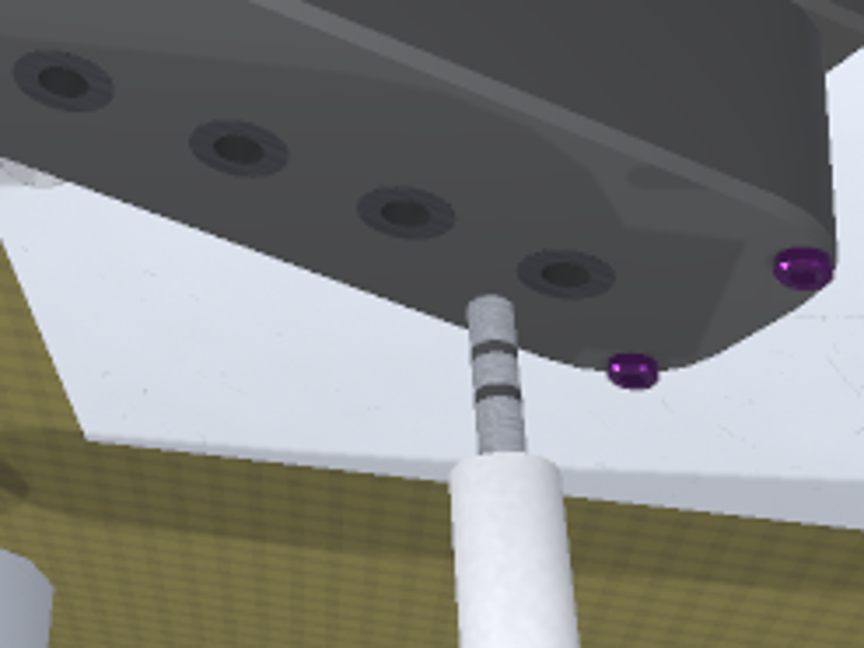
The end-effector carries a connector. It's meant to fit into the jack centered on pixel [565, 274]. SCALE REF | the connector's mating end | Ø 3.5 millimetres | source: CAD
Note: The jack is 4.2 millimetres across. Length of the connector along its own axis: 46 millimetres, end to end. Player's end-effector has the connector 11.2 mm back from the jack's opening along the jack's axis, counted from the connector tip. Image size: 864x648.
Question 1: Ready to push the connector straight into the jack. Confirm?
No. Swing the connector's tail end 8° left, pivoting on its tip. Move the connector 6.0 mm right and 14.5 mm to the far side. Then push it straight in.

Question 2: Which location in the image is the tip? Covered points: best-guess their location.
[489, 302]

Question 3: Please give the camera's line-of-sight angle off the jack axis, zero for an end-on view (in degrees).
61

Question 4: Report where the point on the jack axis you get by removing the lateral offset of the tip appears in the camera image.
[559, 394]

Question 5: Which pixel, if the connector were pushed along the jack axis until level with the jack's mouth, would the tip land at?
[499, 178]

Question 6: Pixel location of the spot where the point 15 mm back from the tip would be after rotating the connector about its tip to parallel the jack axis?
[474, 490]

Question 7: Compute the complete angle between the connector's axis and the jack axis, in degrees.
9
